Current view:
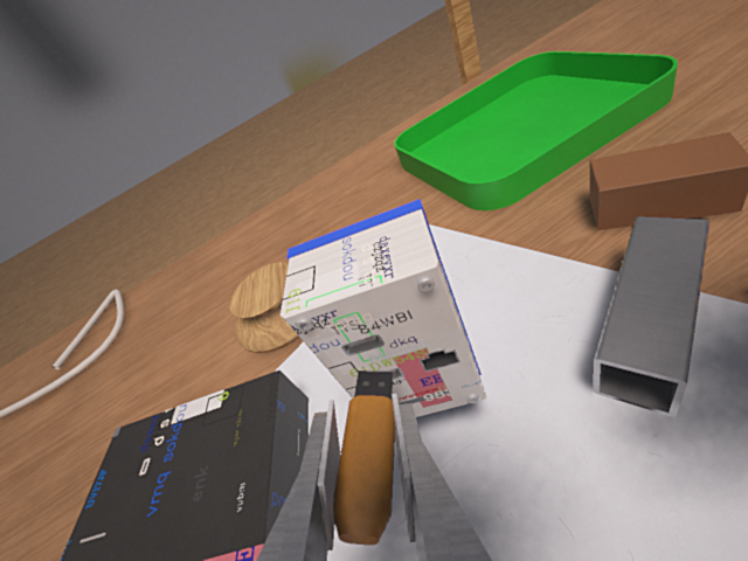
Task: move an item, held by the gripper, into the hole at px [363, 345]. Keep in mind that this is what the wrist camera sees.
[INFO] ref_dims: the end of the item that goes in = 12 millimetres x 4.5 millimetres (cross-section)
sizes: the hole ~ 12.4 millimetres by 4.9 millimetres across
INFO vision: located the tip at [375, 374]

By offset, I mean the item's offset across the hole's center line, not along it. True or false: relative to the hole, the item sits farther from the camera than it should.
True

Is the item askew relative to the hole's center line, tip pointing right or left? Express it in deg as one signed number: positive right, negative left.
9

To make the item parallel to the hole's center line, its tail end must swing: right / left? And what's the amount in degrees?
9° right

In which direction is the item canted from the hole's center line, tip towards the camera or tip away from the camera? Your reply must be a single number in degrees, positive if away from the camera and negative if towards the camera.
6

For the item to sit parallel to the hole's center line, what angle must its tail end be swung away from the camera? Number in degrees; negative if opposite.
6

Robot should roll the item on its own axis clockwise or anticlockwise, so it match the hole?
anticlockwise

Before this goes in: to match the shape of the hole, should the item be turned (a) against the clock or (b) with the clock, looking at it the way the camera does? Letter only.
a

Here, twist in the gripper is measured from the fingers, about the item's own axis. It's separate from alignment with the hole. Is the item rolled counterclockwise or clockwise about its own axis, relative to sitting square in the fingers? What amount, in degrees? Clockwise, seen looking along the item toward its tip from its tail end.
0°

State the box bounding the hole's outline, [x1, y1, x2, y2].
[343, 336, 382, 354]

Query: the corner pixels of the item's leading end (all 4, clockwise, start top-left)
[358, 370], [392, 371], [392, 379], [359, 378]

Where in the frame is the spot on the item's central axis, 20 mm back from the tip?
[370, 426]

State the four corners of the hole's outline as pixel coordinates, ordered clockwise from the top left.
[343, 346], [377, 336], [382, 344], [349, 354]

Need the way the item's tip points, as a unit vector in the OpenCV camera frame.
[0.09, -0.59, 0.80]

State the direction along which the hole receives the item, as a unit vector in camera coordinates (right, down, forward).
[-0.07, -0.67, 0.74]

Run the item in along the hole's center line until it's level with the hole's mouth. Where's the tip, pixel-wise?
[374, 360]

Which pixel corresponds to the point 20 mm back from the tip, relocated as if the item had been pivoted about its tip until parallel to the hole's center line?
[380, 430]
